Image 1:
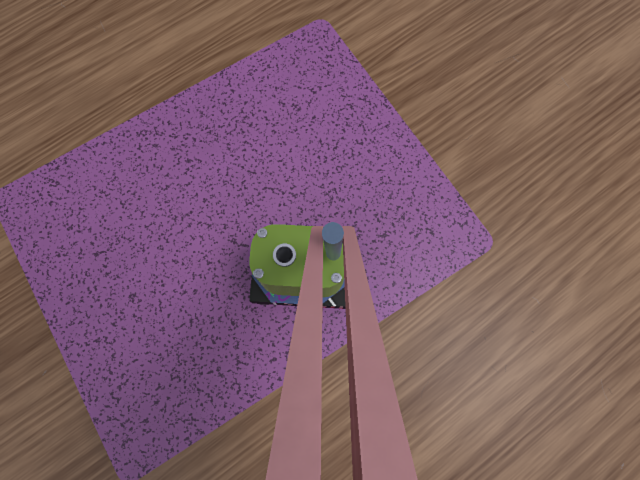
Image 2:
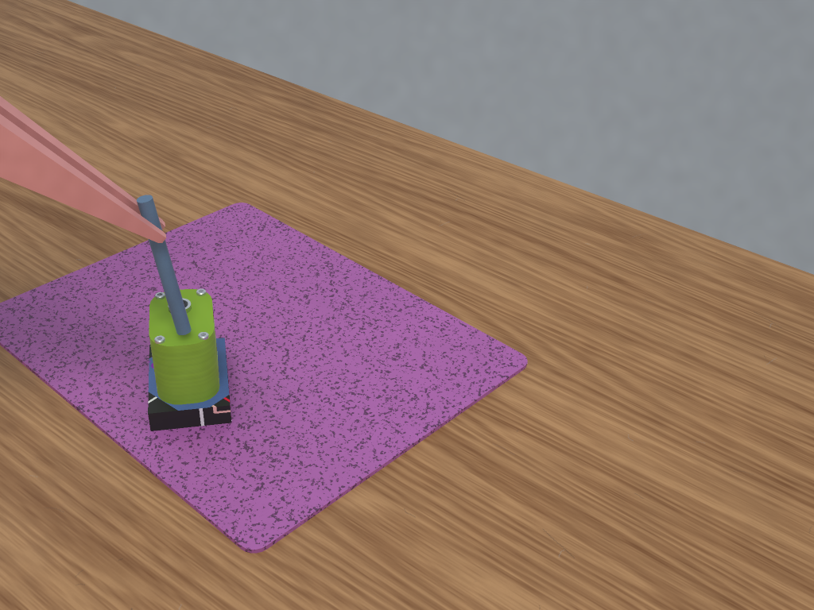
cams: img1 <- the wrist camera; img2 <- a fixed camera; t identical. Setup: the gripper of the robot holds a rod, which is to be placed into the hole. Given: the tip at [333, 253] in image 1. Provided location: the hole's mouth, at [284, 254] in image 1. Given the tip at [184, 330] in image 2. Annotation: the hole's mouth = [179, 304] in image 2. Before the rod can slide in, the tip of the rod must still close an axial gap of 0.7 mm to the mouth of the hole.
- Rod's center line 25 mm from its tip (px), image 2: [171, 290]
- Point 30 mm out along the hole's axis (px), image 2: [173, 255]
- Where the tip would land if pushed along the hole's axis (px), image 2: [184, 332]
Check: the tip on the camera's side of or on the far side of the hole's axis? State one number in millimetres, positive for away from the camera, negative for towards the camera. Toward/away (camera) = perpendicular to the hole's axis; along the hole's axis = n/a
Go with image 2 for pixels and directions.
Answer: -25.3
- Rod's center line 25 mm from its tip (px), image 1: [333, 248]
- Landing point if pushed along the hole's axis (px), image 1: [333, 253]
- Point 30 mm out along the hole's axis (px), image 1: [278, 239]
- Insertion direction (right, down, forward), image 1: [0.01, 0.25, 0.97]
